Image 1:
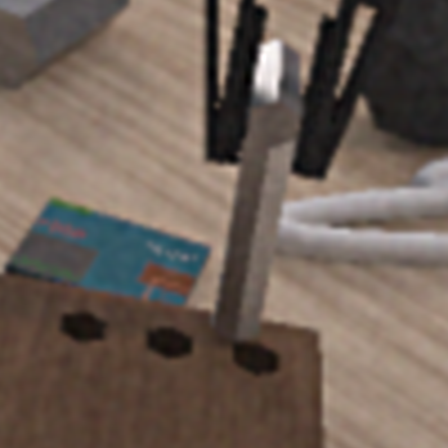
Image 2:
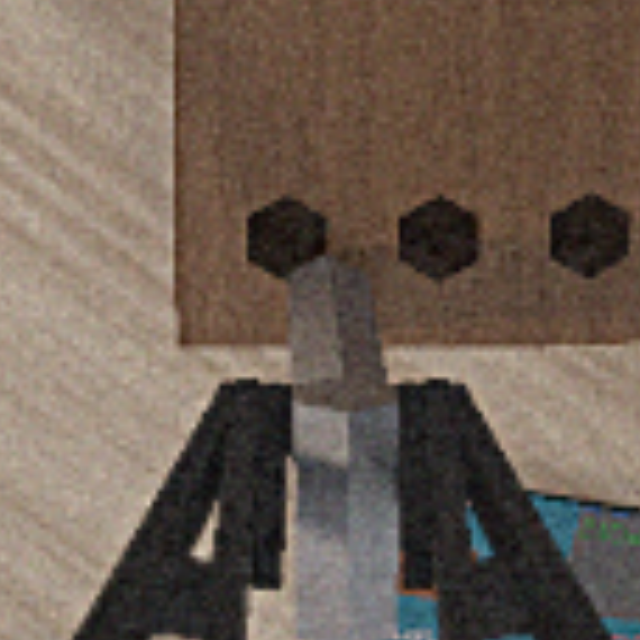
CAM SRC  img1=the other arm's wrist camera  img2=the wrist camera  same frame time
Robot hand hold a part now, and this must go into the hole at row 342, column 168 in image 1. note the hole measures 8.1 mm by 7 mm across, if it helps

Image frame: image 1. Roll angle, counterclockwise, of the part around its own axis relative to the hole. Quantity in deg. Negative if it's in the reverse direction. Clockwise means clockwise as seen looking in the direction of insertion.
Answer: 0
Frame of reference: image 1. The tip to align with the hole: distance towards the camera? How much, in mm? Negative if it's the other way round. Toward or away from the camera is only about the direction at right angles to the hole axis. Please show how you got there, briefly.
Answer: Image 1: tip at (235, 328), hole at (168, 342)
Image 2: tip at (327, 294), hole at (439, 239)
Let g be the gap along the axis, d the offset away from image 1's camera, and s the offset to the right in image 1
s ≈ 9.2 mm
In image 1 it looks 4.3 mm out along the axis: 0.78 g + 0.63 d - 0.02 s = 4.3
In image 2 it looks 2.8 mm out along the axis: 0.24 g + 0.93 d - 0.28 s = 2.8
Solving: g = 1.4 mm, d = 5.4 mm
=> 5.4
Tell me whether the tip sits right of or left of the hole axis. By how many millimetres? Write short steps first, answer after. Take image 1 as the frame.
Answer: Tip at (235, 328), hole at (168, 342)
Gap along the axis ≈ 1.3 mm
Pushed straight in, it lands at (233, 334)
Its miss has a component of 62.0 px right
Scale that way ≈ 6.75 px/mm
Offset = 62.0 / 6.75 = 9.2 mm
=> right, 9.2 mm
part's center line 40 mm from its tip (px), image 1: (275, 104)
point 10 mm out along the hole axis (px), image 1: (179, 290)
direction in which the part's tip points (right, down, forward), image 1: [-0.01, 0.84, 0.54]
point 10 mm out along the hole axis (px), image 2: (445, 267)
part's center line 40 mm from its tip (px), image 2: (345, 452)
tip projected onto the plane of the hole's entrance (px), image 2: (327, 290)
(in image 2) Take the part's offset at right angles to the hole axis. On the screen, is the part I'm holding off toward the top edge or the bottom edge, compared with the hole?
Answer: bottom
